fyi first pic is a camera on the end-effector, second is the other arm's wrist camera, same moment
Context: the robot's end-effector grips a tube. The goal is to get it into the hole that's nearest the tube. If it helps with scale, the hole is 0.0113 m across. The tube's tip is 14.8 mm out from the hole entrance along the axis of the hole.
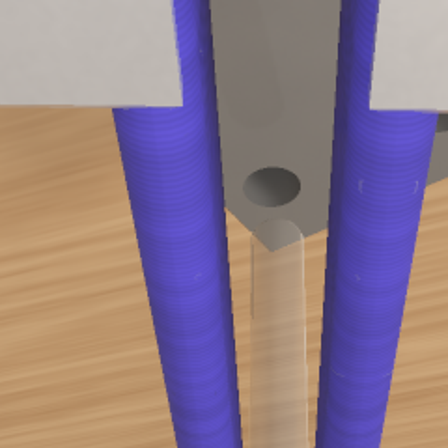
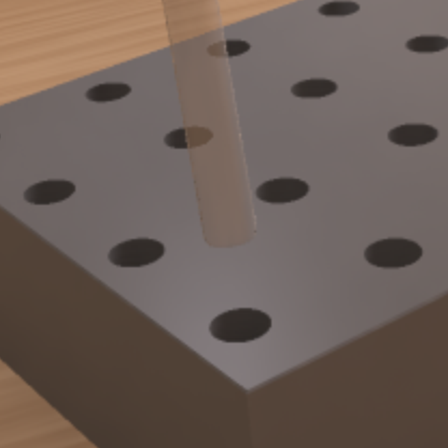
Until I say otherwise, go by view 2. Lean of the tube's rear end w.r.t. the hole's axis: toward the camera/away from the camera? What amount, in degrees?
8° away
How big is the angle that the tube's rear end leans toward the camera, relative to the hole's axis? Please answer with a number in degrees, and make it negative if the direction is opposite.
-8
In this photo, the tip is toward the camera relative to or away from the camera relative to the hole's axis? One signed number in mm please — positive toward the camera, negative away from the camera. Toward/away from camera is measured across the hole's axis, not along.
-4.8
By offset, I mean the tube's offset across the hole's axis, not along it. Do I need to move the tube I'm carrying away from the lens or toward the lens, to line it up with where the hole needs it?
I need to move it toward the lens.
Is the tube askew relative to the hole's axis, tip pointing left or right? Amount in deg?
3° right
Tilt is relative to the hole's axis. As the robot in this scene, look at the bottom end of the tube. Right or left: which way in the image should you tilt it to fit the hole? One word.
left
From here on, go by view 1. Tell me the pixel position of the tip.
[277, 236]
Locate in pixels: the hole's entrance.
[271, 187]
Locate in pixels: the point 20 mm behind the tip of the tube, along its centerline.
[277, 321]
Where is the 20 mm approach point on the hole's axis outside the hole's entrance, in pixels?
[278, 276]
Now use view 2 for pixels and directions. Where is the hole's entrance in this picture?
[240, 325]
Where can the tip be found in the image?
[231, 238]
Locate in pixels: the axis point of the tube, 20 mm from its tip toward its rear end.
[212, 131]
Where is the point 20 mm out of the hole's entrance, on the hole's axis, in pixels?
[229, 225]
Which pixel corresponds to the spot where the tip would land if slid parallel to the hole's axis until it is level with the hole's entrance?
[239, 310]
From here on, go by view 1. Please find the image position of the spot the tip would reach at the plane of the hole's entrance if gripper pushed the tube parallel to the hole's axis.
[272, 170]
